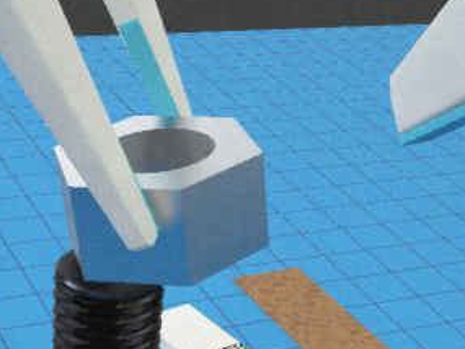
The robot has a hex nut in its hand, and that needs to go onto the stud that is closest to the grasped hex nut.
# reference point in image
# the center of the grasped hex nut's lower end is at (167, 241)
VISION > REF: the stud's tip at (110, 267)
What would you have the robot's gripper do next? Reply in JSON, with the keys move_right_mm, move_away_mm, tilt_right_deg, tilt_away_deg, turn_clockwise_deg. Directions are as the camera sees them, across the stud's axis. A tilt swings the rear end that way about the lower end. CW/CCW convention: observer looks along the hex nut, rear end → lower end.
{"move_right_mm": -11.6, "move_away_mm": -1.5, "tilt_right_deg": 10, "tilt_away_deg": -2, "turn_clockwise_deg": 0}
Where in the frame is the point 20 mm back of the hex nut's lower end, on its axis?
(156, 151)
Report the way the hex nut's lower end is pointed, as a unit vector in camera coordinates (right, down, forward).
[0.07, 0.84, 0.53]
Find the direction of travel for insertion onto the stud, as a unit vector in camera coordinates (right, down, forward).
[-0.11, 0.83, 0.54]
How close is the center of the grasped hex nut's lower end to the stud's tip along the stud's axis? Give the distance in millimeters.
6.2 mm
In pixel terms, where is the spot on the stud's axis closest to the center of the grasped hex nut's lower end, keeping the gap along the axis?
(111, 240)
